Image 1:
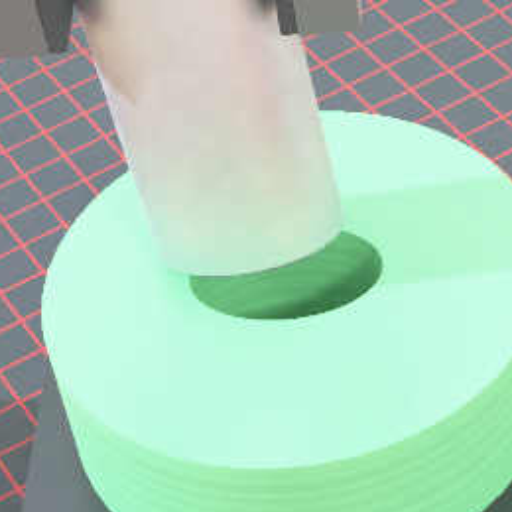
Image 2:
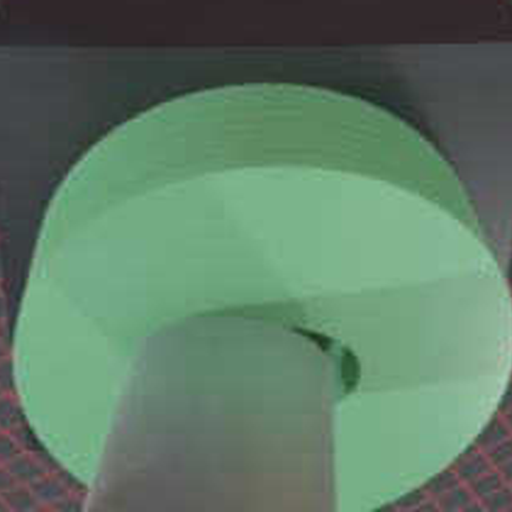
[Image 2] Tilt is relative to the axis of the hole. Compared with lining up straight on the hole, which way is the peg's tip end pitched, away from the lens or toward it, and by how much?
Away from the lens, 8.4°
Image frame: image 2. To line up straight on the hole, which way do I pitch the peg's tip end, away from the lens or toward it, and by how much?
Toward the lens, 8.4°
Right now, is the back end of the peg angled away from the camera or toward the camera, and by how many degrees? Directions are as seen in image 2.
Toward the camera, 8.4 degrees
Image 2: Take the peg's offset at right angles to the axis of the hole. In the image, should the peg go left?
No
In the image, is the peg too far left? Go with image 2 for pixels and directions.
Yes
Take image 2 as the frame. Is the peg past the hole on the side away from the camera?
No
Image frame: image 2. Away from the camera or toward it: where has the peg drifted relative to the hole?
Toward it
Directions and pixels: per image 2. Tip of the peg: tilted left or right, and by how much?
Right by 5.5°
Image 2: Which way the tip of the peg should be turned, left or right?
It should be turned to the left.
